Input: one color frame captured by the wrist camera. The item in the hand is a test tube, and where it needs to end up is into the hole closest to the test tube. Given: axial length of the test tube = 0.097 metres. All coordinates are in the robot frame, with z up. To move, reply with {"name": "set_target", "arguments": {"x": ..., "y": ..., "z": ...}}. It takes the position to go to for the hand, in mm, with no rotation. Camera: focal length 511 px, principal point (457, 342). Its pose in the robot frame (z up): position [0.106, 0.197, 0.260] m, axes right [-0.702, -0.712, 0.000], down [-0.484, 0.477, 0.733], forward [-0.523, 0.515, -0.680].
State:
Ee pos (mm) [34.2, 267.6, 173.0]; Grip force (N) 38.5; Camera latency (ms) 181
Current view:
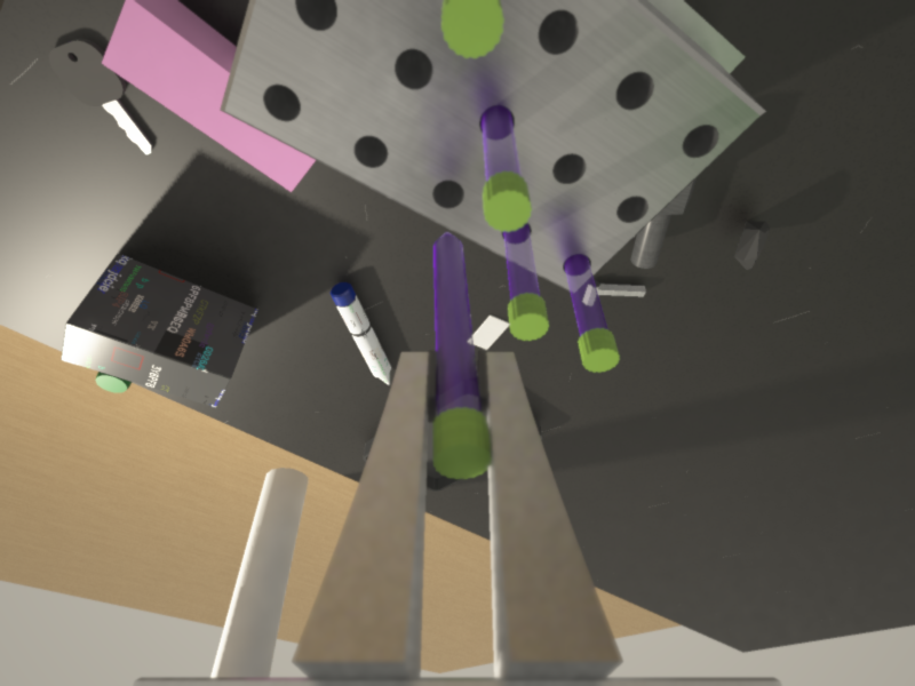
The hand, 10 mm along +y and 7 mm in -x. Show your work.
Now at [34.2, 267.6, 173.0]
Move by [-7.0, 10.0, 0.0]
x: 34.2 - 7.0 = 27.2
y: 267.6 + 10.0 = 277.6
z: 173.0 + 0.0 = 173.0
Final answer: {"name": "set_target", "arguments": {"x": 27.2, "y": 277.6, "z": 173.0}}
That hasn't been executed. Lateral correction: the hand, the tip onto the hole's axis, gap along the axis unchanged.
{"name": "set_target", "arguments": {"x": 37.1, "y": 264.4, "z": 173.0}}
